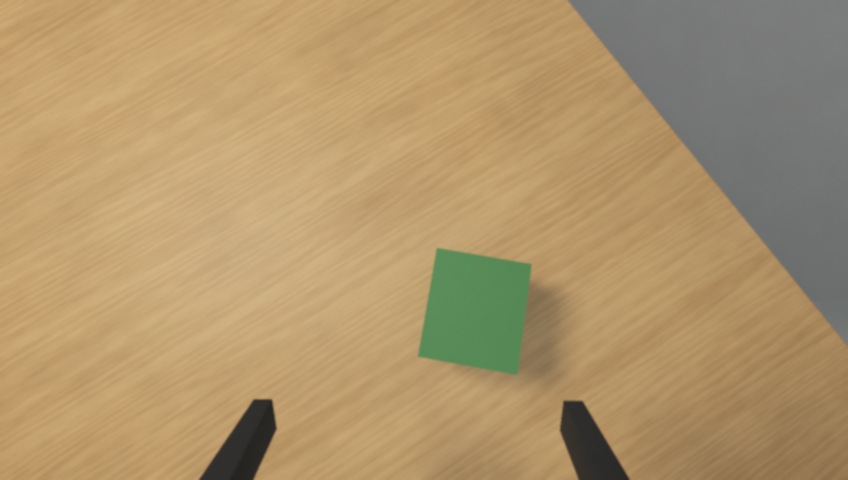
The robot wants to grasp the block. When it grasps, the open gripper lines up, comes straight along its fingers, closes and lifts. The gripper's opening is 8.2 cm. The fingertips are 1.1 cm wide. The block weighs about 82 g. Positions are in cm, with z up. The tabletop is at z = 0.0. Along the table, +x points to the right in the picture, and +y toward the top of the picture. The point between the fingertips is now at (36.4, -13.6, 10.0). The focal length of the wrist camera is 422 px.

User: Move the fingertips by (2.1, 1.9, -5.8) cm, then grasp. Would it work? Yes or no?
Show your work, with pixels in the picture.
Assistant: Open fingertips: (375, 337) and (567, 338)
Their height above the table: 4.3 cm
Way in: clear.
The fingers overlap it by 0.7 cm from their tips.
Width at the pads: 4.4 cm
Once gripped, the pads press on it about 5° from head-on.
Weight: about 82 g
Center of mass: (470, 310)
The pads can hold that.
Answer: Yes

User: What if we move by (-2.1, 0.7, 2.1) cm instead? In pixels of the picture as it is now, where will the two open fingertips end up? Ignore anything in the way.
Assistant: (159, 404) and (497, 405)

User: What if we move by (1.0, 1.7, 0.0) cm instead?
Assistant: (313, 355) and (593, 355)
